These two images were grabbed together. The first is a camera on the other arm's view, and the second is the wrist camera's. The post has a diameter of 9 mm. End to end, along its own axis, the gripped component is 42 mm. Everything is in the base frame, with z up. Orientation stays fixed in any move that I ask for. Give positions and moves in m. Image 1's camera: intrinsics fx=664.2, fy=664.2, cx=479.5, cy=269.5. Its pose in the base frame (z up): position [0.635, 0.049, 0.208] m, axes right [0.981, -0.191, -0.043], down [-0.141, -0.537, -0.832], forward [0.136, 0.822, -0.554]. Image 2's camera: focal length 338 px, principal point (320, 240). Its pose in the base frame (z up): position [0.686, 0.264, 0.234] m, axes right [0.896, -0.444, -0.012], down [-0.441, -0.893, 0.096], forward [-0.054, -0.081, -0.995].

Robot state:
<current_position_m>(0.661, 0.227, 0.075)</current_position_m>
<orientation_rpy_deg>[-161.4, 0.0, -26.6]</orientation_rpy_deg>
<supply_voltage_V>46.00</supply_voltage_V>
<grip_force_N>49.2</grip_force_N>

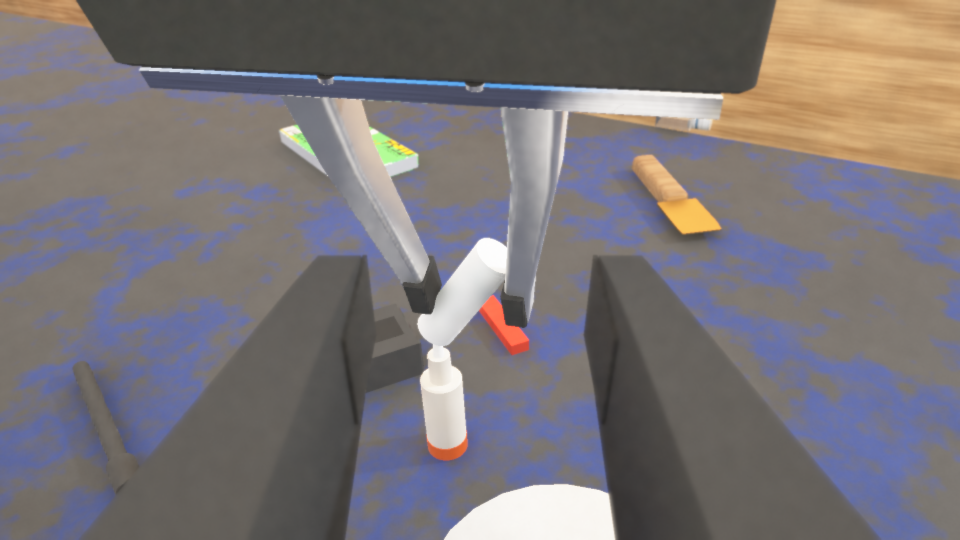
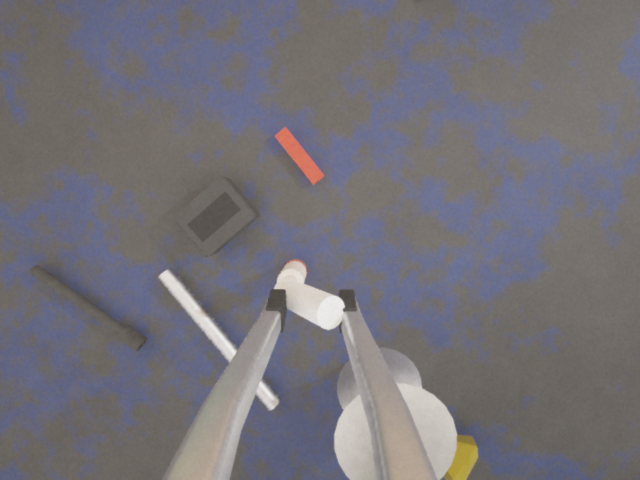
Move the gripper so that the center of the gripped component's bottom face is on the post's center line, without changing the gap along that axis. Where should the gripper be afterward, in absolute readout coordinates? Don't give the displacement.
(0.661, 0.227, 0.075)
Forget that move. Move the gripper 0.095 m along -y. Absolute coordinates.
(0.661, 0.132, 0.075)
